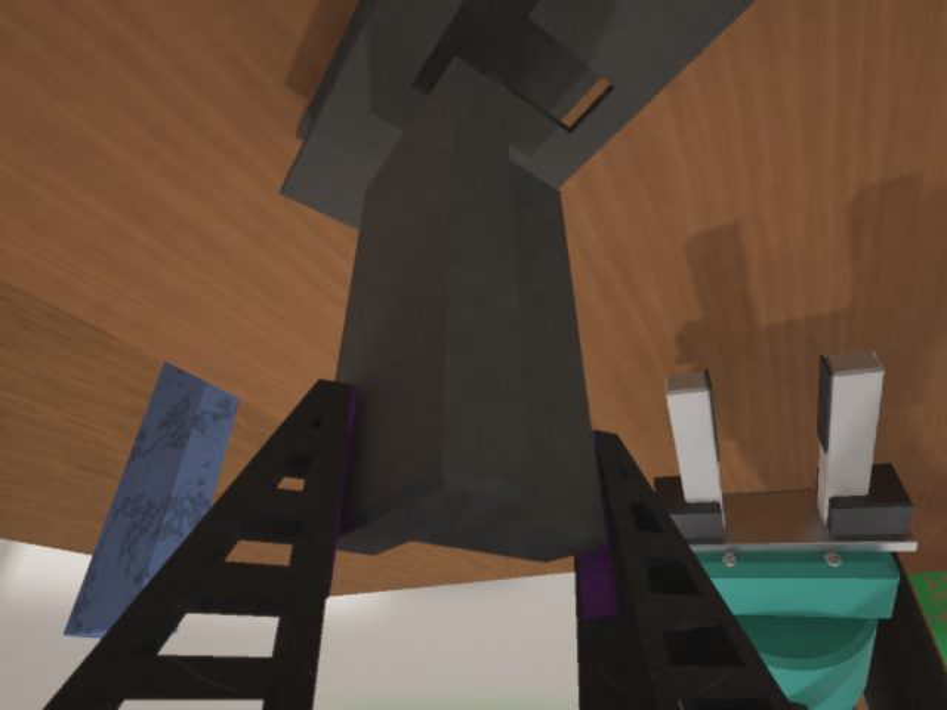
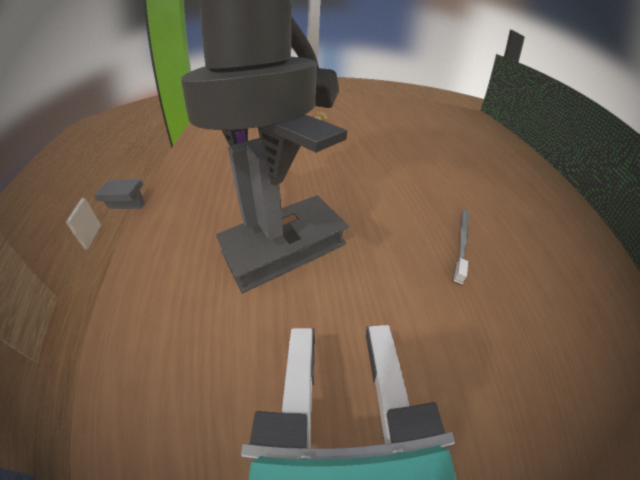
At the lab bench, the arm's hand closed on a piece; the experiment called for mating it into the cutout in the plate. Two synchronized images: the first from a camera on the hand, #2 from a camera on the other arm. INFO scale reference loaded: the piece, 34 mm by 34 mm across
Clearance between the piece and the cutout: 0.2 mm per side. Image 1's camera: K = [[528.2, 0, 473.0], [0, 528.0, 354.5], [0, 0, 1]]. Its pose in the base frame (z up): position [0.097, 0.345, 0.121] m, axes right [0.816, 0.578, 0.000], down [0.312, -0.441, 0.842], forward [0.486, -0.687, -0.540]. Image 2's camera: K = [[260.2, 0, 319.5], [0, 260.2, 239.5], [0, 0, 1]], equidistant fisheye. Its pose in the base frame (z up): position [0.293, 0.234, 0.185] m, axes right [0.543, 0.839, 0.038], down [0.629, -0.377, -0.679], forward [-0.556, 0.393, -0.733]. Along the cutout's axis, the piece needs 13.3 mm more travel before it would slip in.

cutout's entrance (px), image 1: (530, 65)
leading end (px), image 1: (478, 169)
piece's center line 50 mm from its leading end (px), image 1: (479, 379)
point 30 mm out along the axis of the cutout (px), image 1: (540, 163)
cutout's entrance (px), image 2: (286, 229)
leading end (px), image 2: (267, 226)
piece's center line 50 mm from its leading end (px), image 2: (261, 177)
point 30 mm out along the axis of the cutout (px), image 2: (284, 204)
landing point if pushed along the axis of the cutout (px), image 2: (269, 236)
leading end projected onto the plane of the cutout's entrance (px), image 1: (478, 130)

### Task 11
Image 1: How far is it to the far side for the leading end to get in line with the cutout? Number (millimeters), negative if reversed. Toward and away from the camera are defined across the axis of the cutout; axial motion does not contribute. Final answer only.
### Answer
-13.2

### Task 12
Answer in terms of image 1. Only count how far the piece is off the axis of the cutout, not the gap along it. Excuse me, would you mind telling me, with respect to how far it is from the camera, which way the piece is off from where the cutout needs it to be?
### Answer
Too far from the camera
